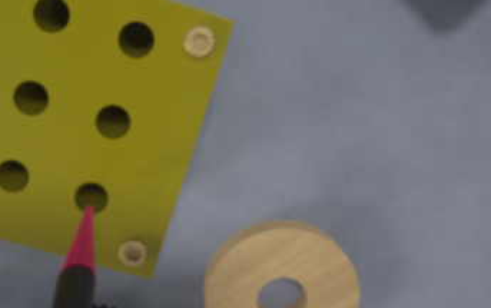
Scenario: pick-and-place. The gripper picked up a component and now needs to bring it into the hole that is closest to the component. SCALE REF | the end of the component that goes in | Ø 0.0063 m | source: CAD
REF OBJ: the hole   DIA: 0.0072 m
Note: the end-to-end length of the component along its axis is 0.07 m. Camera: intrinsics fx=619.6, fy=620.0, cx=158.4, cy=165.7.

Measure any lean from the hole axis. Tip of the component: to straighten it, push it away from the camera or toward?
Away

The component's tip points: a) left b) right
a
